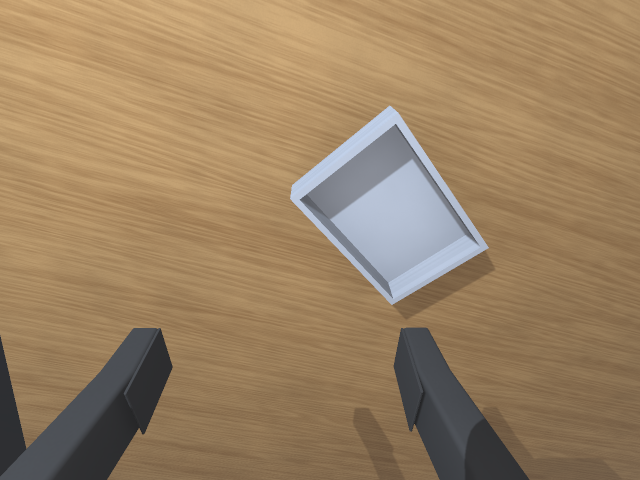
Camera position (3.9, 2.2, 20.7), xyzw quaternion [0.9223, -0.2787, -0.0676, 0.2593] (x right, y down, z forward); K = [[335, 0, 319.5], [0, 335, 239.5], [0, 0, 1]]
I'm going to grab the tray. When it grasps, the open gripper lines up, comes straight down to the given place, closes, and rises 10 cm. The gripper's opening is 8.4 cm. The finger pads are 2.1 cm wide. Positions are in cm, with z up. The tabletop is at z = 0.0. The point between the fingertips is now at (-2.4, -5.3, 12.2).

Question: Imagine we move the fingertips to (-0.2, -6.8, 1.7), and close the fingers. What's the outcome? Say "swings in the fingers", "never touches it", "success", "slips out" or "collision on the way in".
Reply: success

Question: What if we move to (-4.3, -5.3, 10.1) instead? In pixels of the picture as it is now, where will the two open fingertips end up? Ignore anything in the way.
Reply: (152, 327) and (346, 327)

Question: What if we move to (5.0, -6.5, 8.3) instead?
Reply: (348, 221) and (545, 222)

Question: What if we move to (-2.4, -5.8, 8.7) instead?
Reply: (202, 293) and (384, 293)

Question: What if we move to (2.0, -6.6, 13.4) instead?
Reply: (283, 348) and (545, 347)

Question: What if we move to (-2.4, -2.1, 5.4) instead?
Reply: (169, 202) and (338, 204)

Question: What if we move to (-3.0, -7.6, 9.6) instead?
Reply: (214, 337) and (394, 337)

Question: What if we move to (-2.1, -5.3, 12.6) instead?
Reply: (168, 354) and (406, 353)
